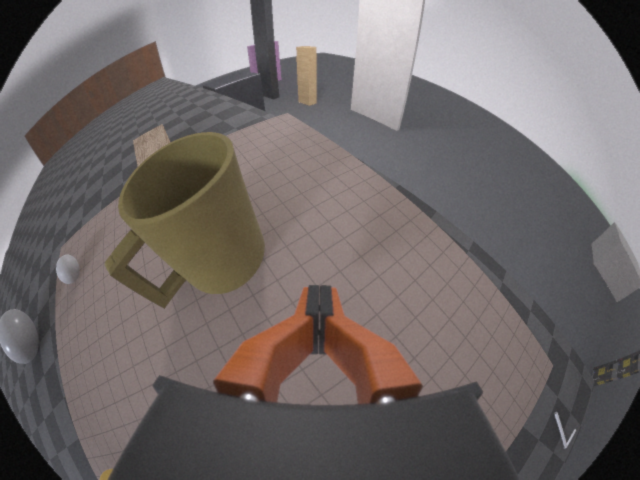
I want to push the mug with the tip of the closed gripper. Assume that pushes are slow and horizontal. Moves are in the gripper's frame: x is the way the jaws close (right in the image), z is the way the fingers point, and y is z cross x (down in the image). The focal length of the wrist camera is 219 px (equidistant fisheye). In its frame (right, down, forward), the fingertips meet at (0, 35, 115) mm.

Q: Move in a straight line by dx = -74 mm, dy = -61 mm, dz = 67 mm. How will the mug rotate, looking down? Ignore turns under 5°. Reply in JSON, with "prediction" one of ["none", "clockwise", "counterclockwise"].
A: {"prediction": "counterclockwise"}

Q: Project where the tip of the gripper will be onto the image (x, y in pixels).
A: (230, 187)
